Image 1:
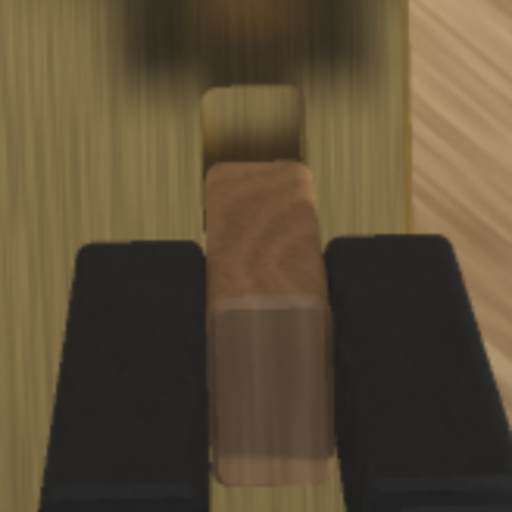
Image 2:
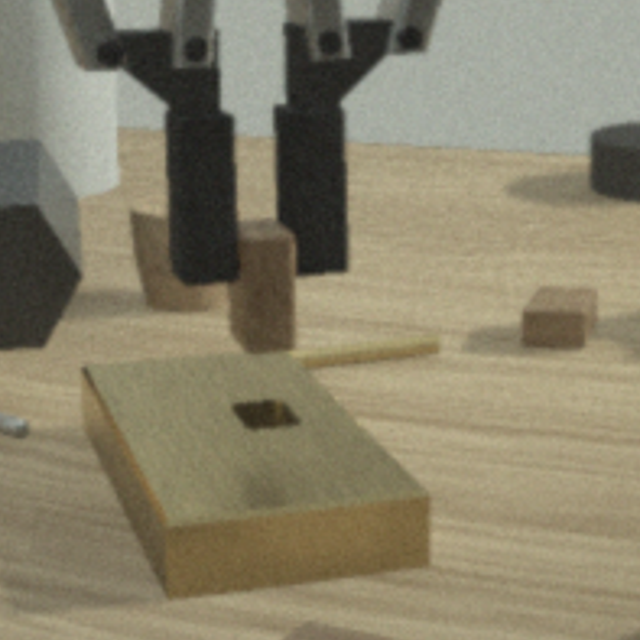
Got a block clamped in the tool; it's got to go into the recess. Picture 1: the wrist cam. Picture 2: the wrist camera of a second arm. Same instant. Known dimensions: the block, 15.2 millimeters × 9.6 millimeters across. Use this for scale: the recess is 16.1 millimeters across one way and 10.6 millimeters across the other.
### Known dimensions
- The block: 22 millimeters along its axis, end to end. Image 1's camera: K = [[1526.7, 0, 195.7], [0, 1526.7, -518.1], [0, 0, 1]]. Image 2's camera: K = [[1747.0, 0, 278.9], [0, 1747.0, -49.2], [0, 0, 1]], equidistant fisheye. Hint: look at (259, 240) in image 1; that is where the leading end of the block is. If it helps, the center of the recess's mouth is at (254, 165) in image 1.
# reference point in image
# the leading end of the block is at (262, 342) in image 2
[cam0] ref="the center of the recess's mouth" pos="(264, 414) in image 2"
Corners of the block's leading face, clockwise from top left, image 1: (212, 166), (303, 164), (307, 313), (216, 315)
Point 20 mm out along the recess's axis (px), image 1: (262, 281)
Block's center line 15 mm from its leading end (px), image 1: (267, 342)
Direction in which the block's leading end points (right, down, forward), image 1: [0.00, -0.06, 1.00]
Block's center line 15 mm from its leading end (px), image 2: (260, 263)
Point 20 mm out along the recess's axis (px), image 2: (262, 310)
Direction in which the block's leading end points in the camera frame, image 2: [0.02, 1.00, 0.06]
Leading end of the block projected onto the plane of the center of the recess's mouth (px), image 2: (264, 414)
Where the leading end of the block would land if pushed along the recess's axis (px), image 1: (254, 163)
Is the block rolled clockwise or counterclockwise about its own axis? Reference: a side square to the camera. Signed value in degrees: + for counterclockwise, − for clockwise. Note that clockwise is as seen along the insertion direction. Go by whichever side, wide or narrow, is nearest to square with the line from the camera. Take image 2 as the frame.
+14
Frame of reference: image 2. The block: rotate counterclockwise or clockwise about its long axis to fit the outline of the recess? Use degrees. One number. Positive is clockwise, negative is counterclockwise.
0
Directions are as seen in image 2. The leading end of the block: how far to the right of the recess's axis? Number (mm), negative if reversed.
-0.1
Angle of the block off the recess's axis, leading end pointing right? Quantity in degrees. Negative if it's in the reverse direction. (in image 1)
0
